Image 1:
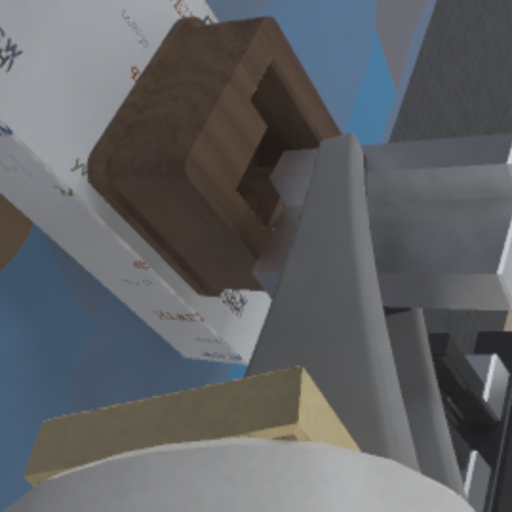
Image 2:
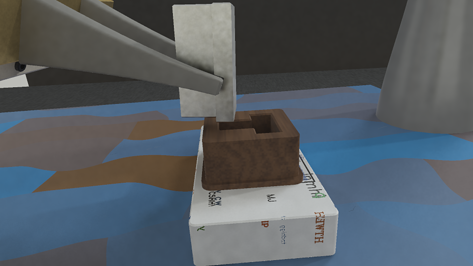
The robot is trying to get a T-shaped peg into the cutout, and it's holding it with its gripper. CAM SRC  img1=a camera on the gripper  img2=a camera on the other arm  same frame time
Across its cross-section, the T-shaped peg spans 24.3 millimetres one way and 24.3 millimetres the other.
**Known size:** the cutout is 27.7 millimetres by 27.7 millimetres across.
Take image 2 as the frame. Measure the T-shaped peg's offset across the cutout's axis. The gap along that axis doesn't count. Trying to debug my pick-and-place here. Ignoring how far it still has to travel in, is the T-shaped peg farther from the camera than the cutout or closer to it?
Closer
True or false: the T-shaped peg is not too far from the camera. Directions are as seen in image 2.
True
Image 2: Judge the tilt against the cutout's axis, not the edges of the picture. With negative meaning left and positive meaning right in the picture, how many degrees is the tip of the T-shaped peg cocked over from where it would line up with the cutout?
-1.8°
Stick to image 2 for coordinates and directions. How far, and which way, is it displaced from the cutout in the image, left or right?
18 mm left
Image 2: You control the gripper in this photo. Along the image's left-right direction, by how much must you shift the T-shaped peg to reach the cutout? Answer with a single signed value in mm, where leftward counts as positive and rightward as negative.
-18 mm
